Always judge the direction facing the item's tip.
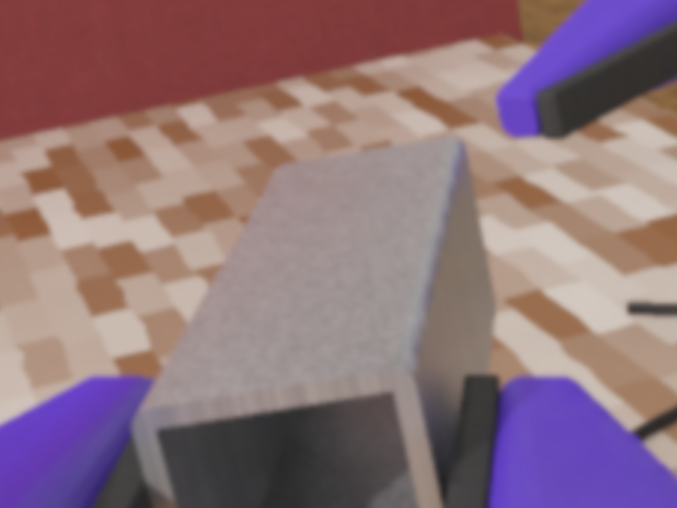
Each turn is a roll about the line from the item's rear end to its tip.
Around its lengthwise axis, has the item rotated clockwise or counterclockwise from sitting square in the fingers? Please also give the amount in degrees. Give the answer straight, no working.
Clockwise, 10 degrees

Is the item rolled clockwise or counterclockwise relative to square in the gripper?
Clockwise
